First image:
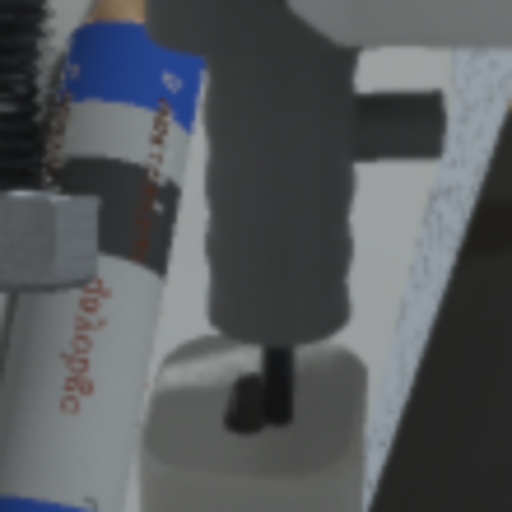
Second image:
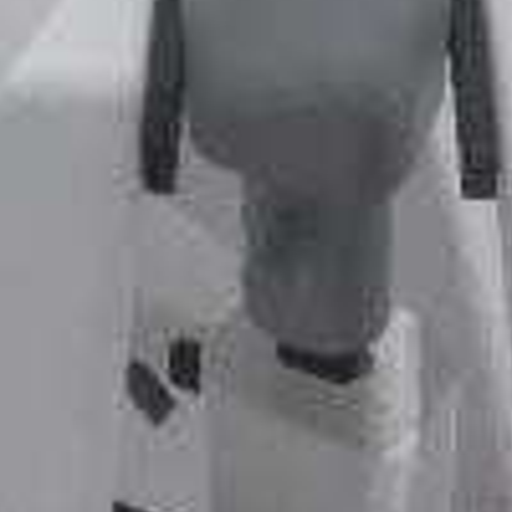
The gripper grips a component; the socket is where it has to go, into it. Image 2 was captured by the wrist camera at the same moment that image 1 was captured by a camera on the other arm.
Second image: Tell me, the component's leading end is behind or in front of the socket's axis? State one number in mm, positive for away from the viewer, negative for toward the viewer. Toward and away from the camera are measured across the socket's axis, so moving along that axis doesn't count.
-1.9

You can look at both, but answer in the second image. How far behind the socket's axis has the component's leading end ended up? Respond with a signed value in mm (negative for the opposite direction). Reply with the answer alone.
-1.9

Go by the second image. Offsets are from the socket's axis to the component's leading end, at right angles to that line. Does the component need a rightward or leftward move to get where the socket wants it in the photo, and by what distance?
Rightward, 1.0 mm

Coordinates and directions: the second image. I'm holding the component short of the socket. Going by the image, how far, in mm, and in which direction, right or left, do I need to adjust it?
1.0 mm, right

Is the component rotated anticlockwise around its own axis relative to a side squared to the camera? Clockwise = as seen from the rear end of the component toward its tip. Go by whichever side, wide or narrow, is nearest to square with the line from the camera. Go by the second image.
no

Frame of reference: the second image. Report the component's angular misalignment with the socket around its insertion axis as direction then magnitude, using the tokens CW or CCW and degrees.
CCW 8.4
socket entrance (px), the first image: [249, 403]
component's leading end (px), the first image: [277, 402]
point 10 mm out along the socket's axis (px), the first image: [247, 293]
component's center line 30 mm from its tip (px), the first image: [280, 35]
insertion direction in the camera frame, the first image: [0.08, 0.80, 0.60]
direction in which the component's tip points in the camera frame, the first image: [0.07, 0.80, 0.60]
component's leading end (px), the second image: [317, 366]
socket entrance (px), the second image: [328, 350]
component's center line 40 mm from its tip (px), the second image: [317, 32]
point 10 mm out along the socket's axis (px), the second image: [328, 275]
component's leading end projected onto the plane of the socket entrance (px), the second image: [317, 367]
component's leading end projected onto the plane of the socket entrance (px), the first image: [277, 404]
